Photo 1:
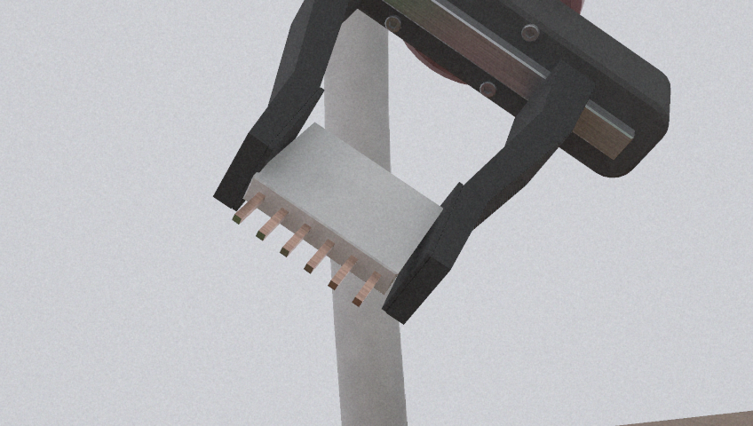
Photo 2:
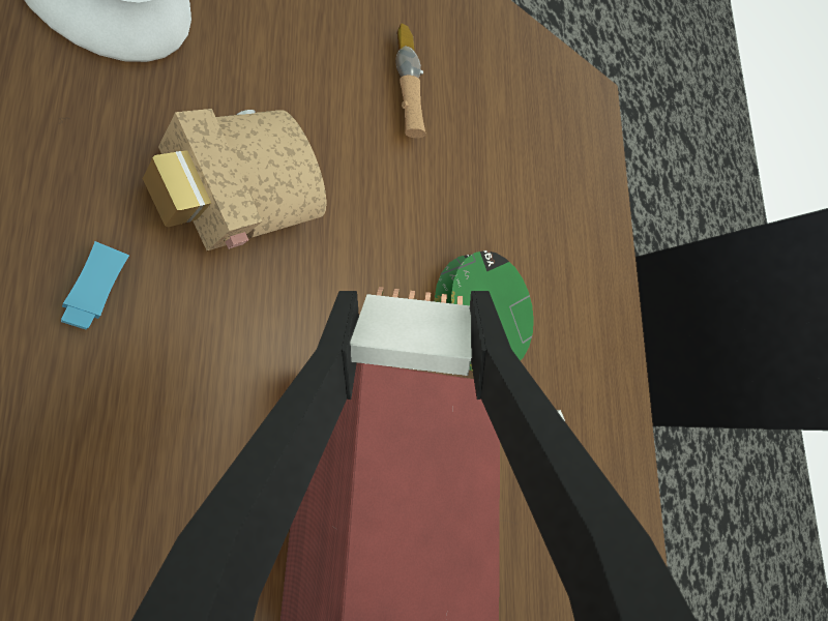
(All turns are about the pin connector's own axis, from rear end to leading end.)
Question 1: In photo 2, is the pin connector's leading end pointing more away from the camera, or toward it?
Away

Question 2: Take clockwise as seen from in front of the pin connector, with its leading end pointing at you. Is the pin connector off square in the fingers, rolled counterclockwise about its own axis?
Yes

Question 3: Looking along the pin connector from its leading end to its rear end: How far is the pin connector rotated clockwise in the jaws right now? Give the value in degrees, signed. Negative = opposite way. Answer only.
-4

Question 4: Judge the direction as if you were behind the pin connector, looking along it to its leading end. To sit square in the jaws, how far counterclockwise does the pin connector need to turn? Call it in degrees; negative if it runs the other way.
+4

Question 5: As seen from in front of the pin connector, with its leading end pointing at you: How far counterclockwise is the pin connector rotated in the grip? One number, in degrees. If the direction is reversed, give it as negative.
+4
